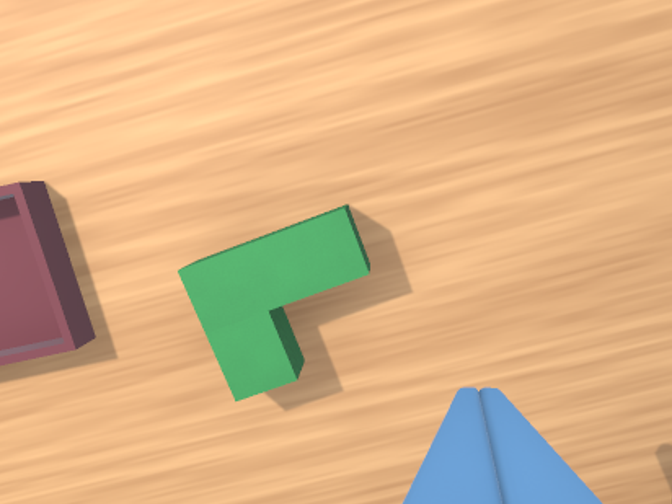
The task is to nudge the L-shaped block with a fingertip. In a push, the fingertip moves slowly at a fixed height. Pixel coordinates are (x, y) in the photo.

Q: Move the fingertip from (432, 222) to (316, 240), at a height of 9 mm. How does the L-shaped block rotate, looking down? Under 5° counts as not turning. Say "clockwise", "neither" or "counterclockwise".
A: counterclockwise
